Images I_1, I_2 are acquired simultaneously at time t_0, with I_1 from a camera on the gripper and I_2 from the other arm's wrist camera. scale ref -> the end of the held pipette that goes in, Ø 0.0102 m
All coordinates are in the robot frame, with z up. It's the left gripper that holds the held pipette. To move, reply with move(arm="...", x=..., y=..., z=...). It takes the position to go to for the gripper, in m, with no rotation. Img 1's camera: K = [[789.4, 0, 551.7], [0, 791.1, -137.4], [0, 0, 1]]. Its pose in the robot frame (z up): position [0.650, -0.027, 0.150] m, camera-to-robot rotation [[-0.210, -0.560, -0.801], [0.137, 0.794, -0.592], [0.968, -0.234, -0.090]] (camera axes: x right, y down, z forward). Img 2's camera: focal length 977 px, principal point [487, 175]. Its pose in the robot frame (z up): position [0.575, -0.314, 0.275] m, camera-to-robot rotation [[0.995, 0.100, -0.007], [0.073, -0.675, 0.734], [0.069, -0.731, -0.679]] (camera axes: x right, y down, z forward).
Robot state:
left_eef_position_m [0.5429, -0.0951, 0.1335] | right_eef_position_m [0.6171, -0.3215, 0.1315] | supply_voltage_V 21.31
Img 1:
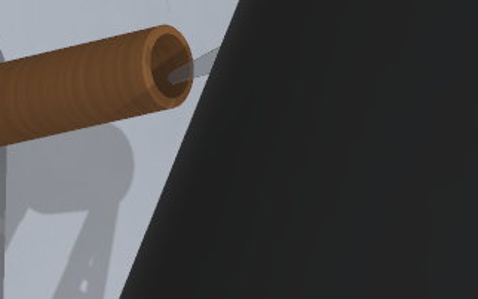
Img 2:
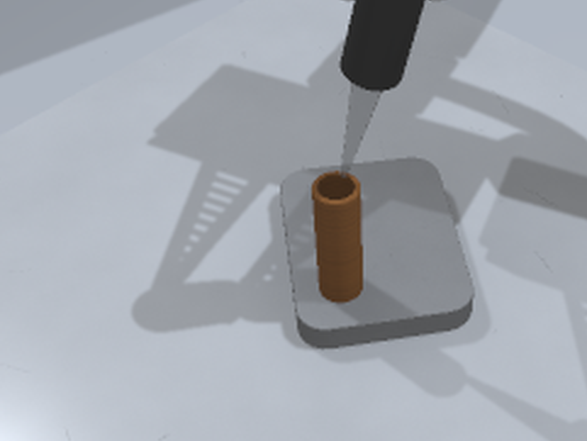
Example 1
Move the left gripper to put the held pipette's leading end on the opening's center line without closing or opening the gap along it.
move(arm="left", x=0.5412, y=-0.0986, z=0.1335)

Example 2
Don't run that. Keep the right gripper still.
move(arm="right", x=0.6171, y=-0.3215, z=0.1315)

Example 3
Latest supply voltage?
21.31 V
